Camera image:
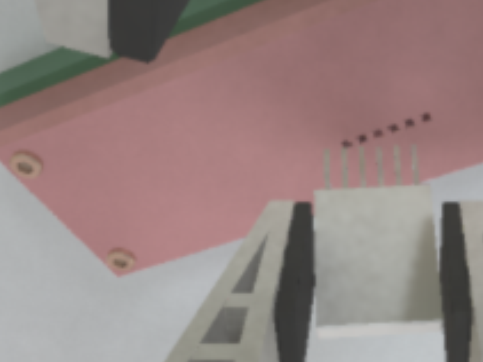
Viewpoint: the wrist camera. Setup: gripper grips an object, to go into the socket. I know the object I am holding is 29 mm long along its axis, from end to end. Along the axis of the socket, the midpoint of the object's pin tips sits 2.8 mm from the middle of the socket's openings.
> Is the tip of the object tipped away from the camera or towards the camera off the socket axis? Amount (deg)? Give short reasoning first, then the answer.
If it were straight, the object would be seen about 39° from end-on
It's seen about 54° from end-on
Its tail end leans 54 - 39 = 15° away from the camera, so its tip points towards the camera
Final answer: Towards, 15 degrees
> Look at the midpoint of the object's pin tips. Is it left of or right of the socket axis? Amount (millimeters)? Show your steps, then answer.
Tip at [370, 148], socket at [385, 131]
Gap along the axis ≈ 2.8 mm
Pushed straight in, it lands at [370, 135]
Its miss has a component of 15.1 px left
Scale that way ≈ 6.75 px/mm
Offset = 15.1 / 6.75 = 2.2 mm
Final answer: Left, 2.2 mm
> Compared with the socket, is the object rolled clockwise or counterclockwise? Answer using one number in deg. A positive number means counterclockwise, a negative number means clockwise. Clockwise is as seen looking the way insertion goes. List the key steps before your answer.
Across its tip, its midline runs from [323, 150] to [416, 146]
Matched to the socket, that would run from [328, 160] to [412, 135]
So it's rolled about 23° clockwise
Final answer: -23
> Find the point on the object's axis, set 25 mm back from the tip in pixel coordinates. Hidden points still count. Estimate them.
[378, 302]
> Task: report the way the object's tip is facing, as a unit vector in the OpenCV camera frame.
[-0.06, -0.88, 0.47]
